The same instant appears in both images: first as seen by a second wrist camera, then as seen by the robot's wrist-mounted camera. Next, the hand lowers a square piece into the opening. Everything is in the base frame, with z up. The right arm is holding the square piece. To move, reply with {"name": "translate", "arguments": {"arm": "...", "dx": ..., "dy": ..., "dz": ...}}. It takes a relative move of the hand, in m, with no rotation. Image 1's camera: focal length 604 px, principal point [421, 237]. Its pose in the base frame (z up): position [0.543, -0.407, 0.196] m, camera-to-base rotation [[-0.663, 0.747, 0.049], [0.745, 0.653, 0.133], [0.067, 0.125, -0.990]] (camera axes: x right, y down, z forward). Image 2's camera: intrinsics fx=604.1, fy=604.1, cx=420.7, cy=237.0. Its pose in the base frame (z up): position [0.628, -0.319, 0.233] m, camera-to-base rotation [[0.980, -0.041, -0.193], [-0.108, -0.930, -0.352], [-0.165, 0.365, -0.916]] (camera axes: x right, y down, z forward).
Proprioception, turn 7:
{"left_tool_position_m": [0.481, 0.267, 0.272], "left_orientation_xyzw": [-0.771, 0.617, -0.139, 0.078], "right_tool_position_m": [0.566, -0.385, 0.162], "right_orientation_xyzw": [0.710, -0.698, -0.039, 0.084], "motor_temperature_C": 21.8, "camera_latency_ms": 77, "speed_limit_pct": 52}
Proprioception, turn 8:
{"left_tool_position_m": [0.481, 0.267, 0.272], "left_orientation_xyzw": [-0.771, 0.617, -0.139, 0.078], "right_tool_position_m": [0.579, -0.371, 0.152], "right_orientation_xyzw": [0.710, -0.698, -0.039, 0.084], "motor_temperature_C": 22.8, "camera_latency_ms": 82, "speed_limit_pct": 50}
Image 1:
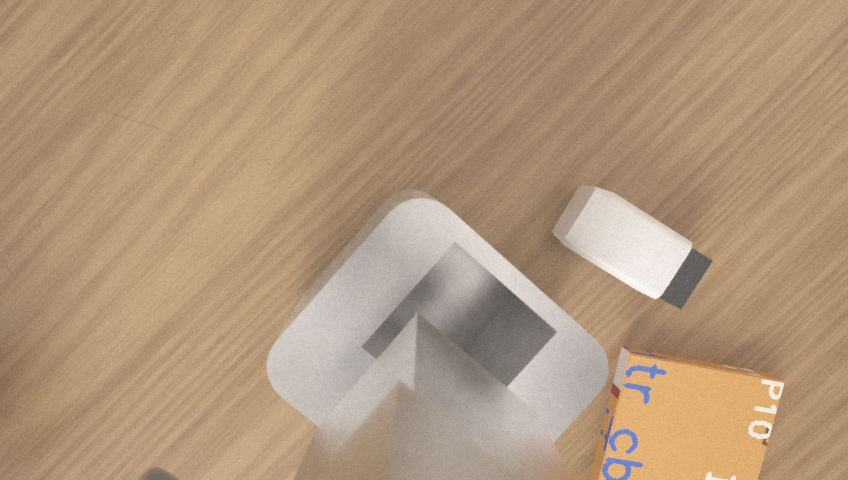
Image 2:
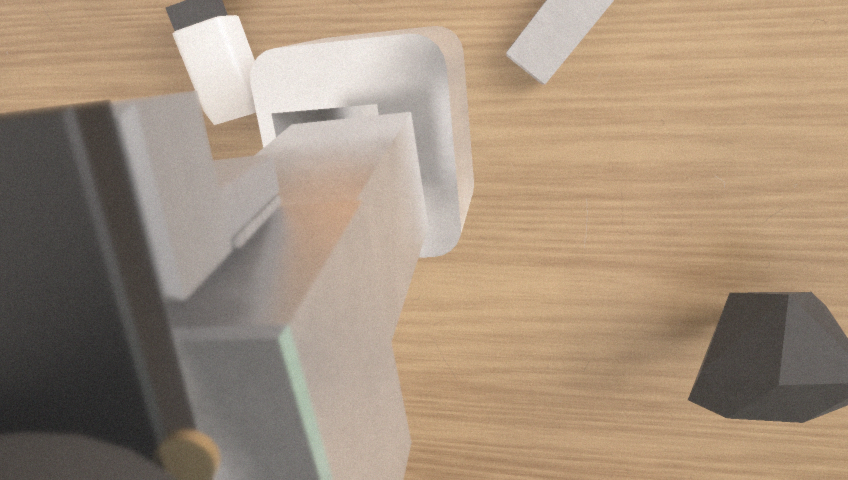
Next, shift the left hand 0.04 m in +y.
{"name": "translate", "arguments": {"arm": "left", "dx": 0.000, "dy": 0.040, "dz": 0.000}}
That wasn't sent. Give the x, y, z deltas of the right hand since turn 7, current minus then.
[0.013, 0.014, -0.010]
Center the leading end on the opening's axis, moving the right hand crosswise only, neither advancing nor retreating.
{"name": "translate", "arguments": {"arm": "right", "dx": -0.016, "dy": 0.000, "dz": 0.000}}
